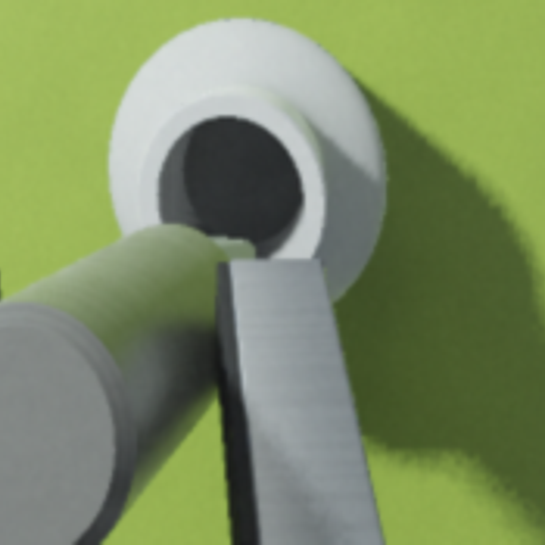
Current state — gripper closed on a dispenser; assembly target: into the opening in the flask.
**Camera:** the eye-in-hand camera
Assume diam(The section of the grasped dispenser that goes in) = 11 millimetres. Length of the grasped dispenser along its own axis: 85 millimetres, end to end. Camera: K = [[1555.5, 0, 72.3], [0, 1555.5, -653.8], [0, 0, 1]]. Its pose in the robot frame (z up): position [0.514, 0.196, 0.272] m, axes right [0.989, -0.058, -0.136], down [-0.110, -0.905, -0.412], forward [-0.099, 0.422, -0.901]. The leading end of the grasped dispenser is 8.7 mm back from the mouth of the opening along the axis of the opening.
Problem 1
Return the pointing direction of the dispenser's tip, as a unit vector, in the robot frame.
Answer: [0.11, 0.00, -0.99]

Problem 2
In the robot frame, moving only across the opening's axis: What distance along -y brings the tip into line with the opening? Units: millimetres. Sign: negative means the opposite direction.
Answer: -4.4

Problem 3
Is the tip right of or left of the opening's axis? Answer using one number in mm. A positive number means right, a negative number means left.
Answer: 1.7

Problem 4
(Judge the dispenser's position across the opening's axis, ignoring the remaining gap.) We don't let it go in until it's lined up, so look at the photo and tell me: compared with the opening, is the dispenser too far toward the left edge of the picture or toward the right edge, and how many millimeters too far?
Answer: Toward the right edge, 1.7 mm

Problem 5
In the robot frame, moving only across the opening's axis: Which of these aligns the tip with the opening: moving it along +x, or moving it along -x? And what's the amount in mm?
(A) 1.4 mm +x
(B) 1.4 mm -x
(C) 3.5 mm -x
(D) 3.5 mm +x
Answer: B

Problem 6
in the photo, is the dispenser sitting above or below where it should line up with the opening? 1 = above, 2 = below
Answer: 2

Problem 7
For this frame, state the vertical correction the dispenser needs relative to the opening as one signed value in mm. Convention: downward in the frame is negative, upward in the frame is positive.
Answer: +4.3 mm

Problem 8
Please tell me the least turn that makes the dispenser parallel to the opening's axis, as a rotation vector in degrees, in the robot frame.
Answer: [0, 6, 0]

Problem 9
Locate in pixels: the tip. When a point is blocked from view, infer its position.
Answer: (245,253)

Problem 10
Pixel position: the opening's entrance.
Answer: (230,197)

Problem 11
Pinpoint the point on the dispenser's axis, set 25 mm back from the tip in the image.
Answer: (204,286)

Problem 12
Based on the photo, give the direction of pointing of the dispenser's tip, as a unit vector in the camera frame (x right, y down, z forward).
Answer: [0.24, 0.40, 0.89]

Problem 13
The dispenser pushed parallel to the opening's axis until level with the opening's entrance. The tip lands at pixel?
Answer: (248,243)

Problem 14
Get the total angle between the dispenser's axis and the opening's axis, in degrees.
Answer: 6.2
